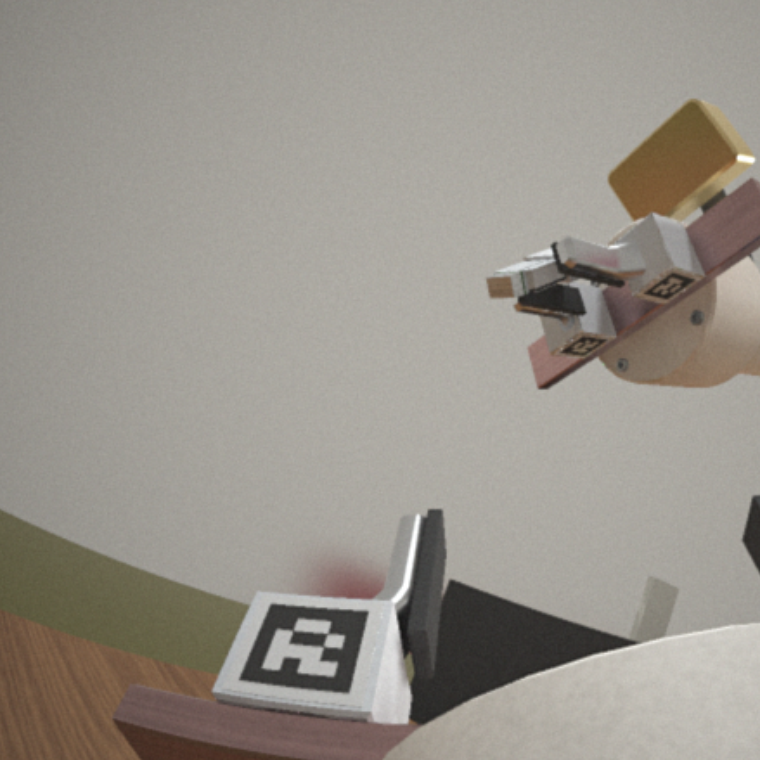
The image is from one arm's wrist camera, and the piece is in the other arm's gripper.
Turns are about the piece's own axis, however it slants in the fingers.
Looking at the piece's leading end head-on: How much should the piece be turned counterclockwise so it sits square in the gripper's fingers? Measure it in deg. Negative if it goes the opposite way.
29.6
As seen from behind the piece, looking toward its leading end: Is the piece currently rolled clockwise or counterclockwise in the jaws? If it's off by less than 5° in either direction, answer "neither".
Counterclockwise
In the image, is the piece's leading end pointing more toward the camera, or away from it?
Toward
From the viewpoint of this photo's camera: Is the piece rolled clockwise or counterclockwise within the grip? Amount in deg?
Clockwise, 29.6°
